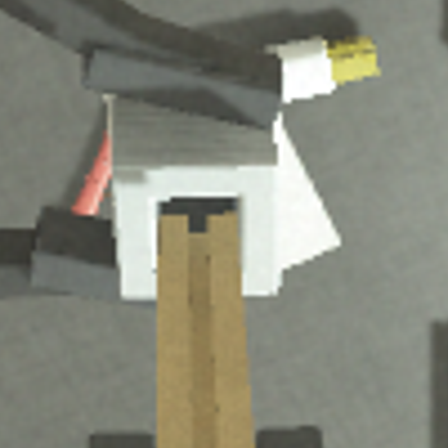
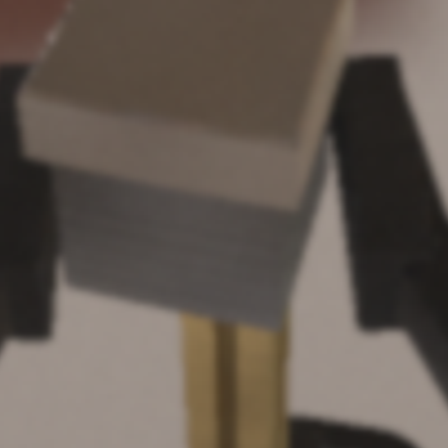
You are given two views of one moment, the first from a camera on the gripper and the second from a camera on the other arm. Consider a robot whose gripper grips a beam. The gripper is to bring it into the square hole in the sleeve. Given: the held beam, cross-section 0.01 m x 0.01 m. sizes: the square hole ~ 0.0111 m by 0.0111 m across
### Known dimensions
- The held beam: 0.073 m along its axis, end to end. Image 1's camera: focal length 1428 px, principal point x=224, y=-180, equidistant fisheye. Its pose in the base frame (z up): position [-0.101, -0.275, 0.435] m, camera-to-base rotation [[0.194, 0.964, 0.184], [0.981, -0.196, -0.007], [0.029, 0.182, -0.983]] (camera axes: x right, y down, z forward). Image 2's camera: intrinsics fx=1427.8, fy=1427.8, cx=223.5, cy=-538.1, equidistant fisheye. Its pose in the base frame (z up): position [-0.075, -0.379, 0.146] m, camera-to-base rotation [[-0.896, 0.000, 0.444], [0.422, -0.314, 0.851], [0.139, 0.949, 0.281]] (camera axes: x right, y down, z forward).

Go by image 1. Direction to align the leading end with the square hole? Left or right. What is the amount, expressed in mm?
0 mm
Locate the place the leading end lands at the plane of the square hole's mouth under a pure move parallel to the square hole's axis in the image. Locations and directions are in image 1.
x=197, y=211
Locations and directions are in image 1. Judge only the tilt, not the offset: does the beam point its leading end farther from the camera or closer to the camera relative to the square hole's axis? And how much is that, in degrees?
0.0 deg
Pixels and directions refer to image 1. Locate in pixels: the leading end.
x=198, y=246
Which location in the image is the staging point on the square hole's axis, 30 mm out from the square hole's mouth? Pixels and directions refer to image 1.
x=201, y=376
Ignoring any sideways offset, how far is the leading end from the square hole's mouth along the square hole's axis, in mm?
8 mm
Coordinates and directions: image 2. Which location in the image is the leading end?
x=237, y=288
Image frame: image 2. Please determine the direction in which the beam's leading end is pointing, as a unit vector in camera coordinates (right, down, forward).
[-0.01, -0.95, -0.32]
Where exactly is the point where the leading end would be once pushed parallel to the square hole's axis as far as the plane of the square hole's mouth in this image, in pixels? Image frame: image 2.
x=237, y=241
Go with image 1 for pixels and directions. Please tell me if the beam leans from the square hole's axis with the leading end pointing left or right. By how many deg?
0.0 deg
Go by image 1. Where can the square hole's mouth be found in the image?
x=197, y=234
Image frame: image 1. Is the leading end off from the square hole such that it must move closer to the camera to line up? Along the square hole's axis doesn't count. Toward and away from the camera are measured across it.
No
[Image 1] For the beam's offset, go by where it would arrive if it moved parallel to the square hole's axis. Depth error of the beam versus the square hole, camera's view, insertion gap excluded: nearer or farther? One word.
nearer
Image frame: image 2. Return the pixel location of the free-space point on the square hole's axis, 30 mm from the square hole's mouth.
x=206, y=389
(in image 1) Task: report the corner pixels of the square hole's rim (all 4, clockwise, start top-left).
x=154, y=201, x=237, y=199, x=238, y=265, x=157, y=268
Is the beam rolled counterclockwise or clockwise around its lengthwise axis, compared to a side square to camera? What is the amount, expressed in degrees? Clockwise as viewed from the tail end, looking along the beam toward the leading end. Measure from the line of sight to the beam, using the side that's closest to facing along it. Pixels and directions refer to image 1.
0.0 deg
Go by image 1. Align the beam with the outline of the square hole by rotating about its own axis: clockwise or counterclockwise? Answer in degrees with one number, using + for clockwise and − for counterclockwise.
0.0
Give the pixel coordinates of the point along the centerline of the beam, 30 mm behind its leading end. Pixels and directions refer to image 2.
x=238, y=430
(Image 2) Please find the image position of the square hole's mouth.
x=201, y=235
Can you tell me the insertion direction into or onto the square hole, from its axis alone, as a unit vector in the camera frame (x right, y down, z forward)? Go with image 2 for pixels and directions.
[-0.01, -0.95, -0.32]
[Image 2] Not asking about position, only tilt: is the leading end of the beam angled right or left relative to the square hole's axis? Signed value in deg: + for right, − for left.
0.0
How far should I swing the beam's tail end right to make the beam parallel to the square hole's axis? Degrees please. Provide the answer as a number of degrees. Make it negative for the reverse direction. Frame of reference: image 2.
0.0
